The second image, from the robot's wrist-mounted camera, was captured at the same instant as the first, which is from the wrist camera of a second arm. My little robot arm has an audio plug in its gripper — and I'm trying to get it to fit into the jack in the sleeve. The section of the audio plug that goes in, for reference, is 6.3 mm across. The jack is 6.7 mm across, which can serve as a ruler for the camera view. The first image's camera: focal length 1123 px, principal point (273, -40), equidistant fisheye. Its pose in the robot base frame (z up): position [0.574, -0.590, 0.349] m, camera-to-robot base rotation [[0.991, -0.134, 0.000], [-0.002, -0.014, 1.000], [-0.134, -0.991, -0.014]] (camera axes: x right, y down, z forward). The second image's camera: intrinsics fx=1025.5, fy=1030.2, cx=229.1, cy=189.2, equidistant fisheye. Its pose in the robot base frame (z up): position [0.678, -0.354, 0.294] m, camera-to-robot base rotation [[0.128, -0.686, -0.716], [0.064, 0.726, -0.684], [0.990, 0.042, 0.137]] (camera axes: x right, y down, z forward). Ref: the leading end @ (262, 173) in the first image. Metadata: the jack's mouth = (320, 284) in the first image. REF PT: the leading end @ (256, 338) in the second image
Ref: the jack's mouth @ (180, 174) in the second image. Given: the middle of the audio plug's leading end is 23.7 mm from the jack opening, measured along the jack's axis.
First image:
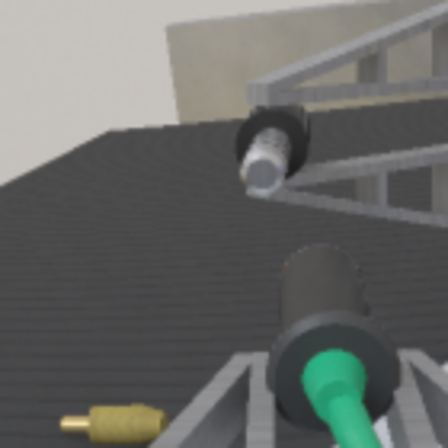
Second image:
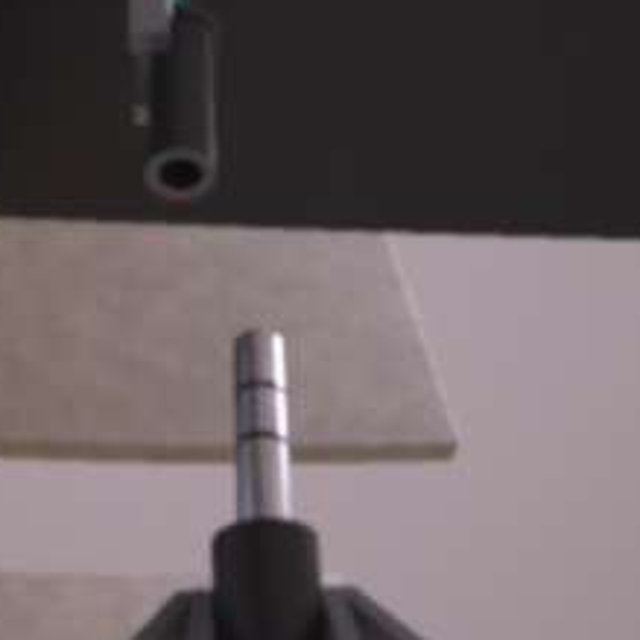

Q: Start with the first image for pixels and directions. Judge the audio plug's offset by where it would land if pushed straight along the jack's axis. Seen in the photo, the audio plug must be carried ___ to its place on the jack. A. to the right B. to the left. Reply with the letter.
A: A

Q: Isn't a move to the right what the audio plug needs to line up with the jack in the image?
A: Yes

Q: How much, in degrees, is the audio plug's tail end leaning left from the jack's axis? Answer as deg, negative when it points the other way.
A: -2

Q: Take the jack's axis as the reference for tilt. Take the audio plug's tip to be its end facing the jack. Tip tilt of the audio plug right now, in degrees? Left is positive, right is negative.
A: +2°

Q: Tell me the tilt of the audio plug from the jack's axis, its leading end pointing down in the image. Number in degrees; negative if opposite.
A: -1

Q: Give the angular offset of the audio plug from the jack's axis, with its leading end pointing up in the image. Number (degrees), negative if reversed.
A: 1

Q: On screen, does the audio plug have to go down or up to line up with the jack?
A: Down

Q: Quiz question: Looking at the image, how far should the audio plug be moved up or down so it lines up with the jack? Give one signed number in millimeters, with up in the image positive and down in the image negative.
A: -10 mm
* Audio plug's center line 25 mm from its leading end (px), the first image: (270, 150)
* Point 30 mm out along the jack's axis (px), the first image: (312, 230)
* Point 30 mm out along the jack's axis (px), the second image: (181, 348)
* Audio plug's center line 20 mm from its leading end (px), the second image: (261, 468)
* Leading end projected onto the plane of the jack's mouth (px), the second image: (248, 207)
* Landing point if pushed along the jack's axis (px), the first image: (260, 207)
